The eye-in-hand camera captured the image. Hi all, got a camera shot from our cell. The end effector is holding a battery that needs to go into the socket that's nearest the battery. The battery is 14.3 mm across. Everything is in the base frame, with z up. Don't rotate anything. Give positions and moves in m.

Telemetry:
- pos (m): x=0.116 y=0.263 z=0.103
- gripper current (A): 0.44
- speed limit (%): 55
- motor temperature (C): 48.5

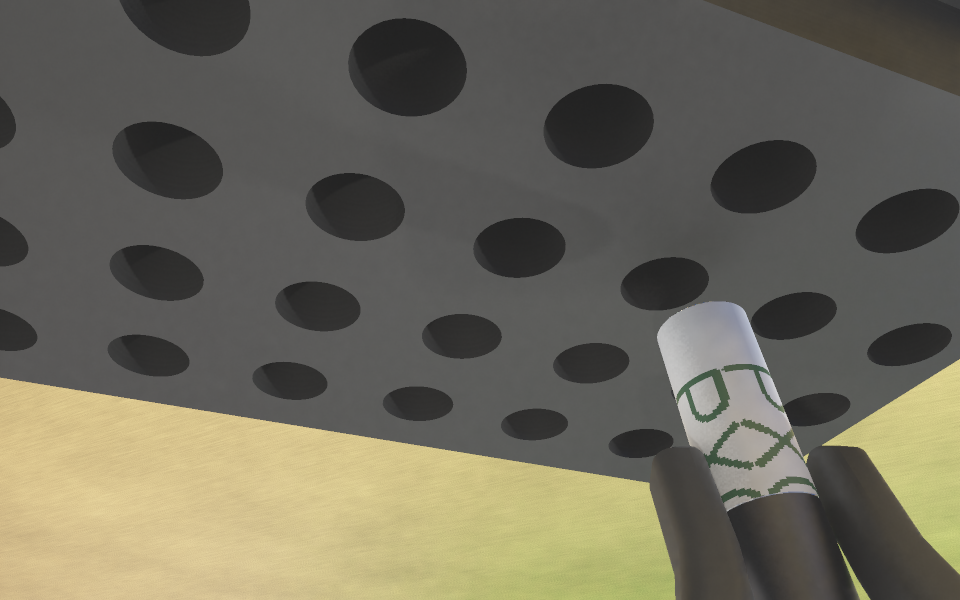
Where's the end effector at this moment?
x=0.116 y=0.263 z=0.103

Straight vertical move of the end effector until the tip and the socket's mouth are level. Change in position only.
x=0.000 y=0.000 z=-0.011

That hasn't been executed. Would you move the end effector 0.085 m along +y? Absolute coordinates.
x=0.116 y=0.348 z=0.103
